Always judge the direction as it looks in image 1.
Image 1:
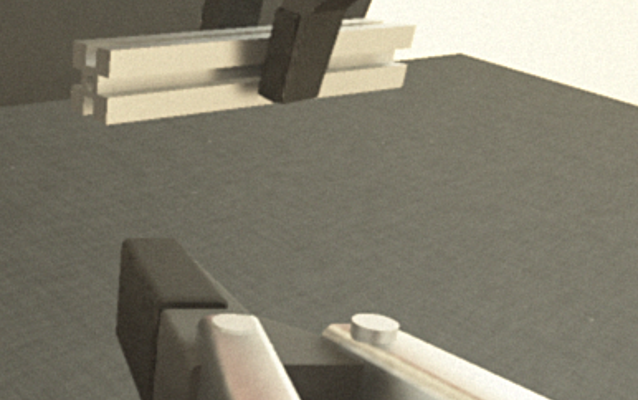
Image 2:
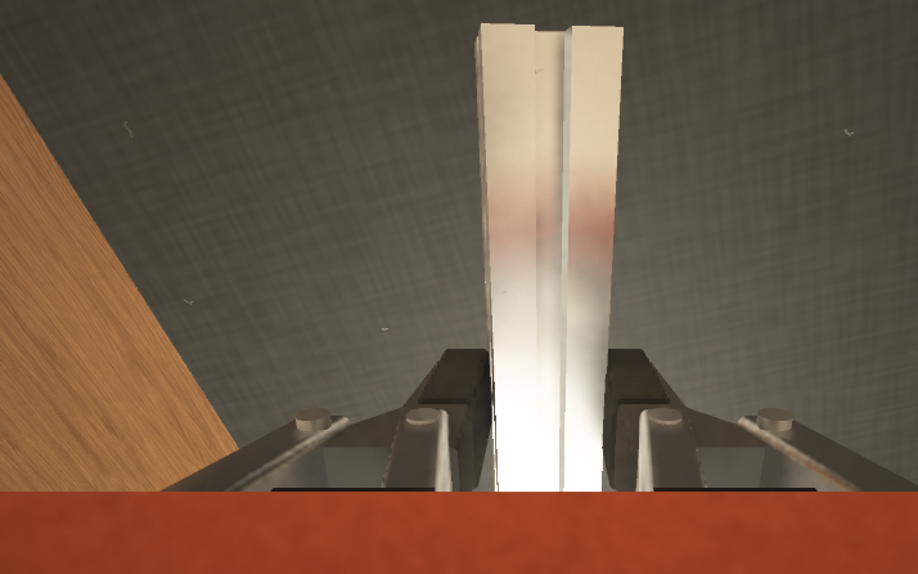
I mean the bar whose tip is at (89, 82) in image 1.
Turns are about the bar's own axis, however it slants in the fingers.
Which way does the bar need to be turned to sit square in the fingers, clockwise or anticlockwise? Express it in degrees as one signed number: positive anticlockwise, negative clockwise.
-9
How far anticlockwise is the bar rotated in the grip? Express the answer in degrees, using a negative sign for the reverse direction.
+9
